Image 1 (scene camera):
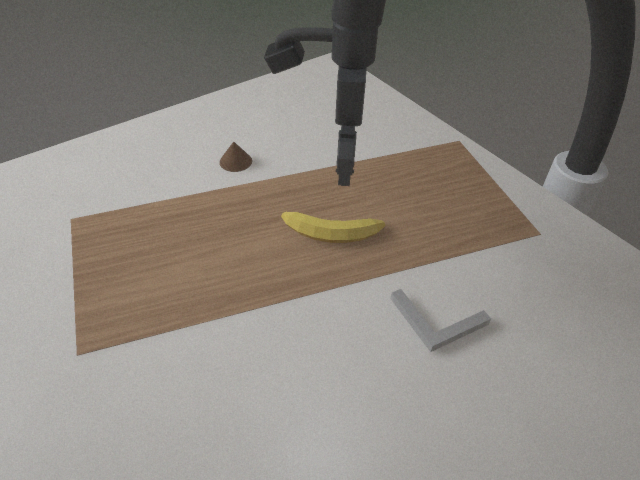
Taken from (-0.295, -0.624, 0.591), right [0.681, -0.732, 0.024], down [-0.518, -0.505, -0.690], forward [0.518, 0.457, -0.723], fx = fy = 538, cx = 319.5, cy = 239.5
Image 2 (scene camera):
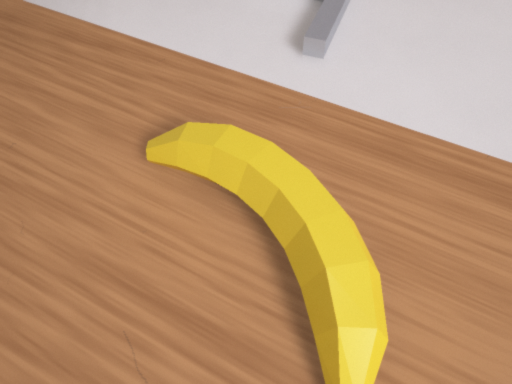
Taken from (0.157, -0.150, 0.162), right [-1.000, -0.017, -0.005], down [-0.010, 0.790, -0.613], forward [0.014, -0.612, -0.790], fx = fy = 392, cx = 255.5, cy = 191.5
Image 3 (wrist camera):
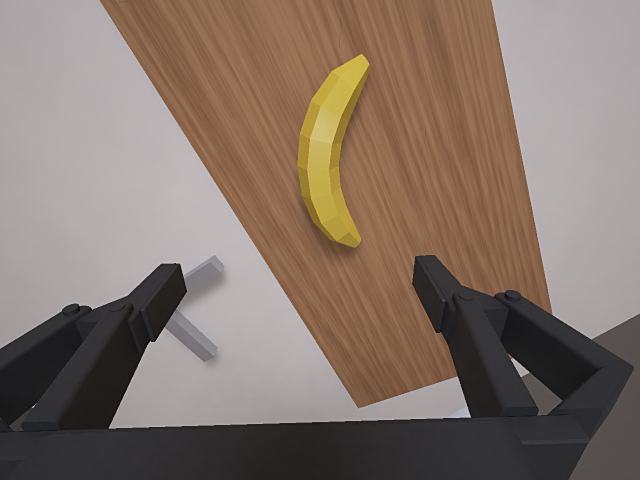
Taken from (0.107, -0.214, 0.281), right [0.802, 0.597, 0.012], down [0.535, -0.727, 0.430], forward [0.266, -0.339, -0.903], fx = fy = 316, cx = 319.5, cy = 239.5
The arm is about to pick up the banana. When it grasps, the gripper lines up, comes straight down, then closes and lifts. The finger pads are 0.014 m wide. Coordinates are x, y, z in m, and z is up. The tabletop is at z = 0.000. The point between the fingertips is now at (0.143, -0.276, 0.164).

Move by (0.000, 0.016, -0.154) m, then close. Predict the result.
It's held firmly, and lifts cleanly.
